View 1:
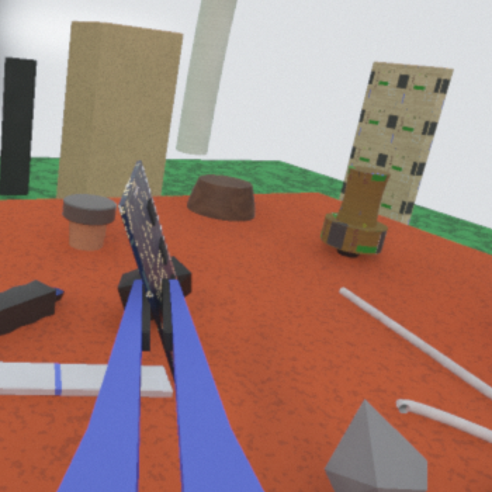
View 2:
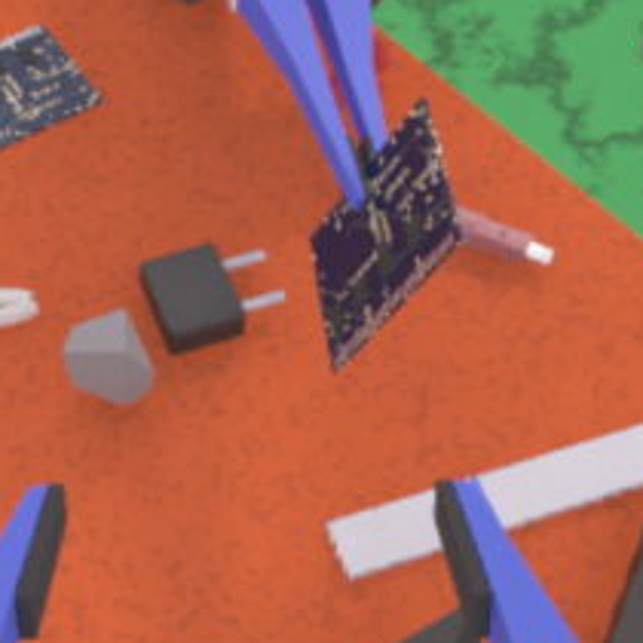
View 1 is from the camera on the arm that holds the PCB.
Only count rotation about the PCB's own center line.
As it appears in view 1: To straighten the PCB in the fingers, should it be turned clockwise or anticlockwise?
clockwise
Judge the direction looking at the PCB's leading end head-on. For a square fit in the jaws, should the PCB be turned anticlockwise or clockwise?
anticlockwise
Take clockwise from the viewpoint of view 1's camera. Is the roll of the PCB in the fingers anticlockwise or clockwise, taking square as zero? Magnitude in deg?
anticlockwise, 15°
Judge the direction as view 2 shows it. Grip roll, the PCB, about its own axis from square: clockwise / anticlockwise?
clockwise
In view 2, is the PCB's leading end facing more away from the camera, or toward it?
toward
